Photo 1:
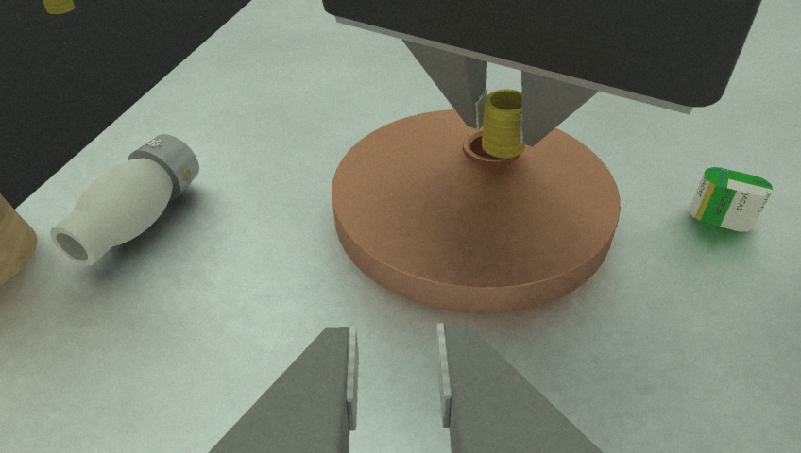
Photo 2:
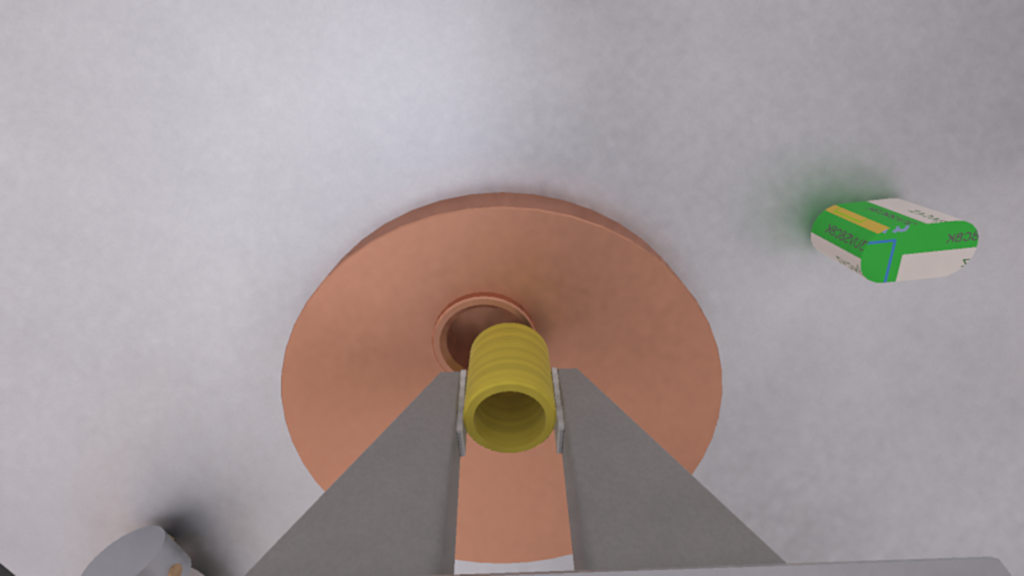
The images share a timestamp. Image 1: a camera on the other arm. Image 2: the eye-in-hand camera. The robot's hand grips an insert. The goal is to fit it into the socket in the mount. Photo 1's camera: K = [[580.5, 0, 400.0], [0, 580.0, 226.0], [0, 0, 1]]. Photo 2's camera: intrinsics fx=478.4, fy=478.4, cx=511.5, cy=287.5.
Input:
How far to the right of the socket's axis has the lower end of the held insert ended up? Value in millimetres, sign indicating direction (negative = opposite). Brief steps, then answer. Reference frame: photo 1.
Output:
Leading end at (503, 144), socket at (492, 143)
Gap along the axis ≈ 2.6 mm
Pushed straight in, it lands at (502, 149)
Its miss has a component of 11.2 px to the right
Scale that way ≈ 2.33 px/mm
Offset = 11.2 / 2.33 = 4.8 mm
Answer: 4.8

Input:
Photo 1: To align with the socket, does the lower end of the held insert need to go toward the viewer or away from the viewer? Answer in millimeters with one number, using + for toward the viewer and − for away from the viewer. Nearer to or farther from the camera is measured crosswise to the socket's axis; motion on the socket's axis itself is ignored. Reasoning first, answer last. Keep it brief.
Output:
Photo 1: leading end at (503, 144), socket at (492, 143)
Photo 2: leading end at (509, 356), socket at (484, 344)
Let g be the gap along the axis, d the offset away from photo 1's camera, and s the offset to the right in photo 1
s ≈ 4.8 mm
In photo 1 it looks 0.0 mm out along the axis: 0.83 g + 0.55 d - 0.01 s = 0.0
In photo 2 it looks 2.4 mm out along the axis: 0.52 g - 0.76 d - 0.39 s = 2.4
Solving: g = 2.6 mm, d = -3.8 mm
Answer: -3.8
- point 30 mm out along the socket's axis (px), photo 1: (498, 81)
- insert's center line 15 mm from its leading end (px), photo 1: (506, 114)
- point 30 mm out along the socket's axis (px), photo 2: (478, 431)
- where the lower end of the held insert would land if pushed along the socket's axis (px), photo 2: (509, 350)
